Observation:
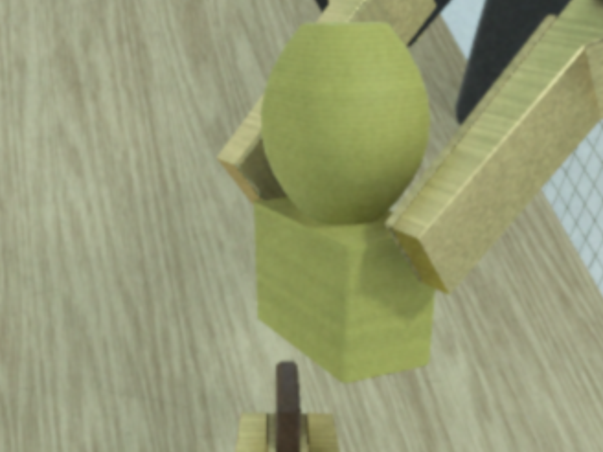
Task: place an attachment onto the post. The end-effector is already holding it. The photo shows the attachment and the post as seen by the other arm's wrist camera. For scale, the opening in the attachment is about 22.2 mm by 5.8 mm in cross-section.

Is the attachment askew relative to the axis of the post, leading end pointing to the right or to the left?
right
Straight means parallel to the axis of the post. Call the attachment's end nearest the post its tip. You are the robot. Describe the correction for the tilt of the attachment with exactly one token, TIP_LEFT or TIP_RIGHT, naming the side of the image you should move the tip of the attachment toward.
TIP_LEFT
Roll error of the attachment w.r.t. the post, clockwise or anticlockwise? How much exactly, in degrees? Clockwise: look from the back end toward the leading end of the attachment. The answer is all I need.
anticlockwise, 24.6°
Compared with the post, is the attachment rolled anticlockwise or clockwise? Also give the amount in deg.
anticlockwise, 24.6°
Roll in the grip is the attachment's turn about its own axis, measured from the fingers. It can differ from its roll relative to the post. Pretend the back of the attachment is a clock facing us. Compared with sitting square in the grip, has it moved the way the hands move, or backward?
It has moved the way the hands move, 13.6°.
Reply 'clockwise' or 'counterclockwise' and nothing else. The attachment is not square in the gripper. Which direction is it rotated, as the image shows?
clockwise
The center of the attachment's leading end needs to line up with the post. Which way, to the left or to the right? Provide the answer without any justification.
left
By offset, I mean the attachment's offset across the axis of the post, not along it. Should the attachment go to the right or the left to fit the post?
It should go to the left.
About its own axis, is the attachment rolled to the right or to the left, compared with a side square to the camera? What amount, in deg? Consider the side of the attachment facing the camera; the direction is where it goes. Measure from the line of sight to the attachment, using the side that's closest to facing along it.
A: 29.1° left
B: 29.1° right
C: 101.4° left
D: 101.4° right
B
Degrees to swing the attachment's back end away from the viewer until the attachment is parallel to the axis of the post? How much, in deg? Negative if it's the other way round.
0.3
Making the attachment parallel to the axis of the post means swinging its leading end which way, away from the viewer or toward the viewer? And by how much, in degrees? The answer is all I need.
toward, 0.3°
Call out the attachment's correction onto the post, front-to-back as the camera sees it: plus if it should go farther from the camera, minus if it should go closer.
+3.1 mm
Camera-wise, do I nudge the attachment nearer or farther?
farther
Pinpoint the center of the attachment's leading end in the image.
(337, 340)
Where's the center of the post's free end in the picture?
(288, 381)
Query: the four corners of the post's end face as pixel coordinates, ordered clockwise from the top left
(280, 360), (293, 360), (296, 404), (281, 404)
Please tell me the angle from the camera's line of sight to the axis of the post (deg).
65.7°
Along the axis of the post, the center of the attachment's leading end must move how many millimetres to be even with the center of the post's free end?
9.3 mm
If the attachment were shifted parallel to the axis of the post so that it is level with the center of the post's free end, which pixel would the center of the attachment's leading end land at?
(334, 390)
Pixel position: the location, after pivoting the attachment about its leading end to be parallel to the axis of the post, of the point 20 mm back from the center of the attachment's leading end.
(344, 219)
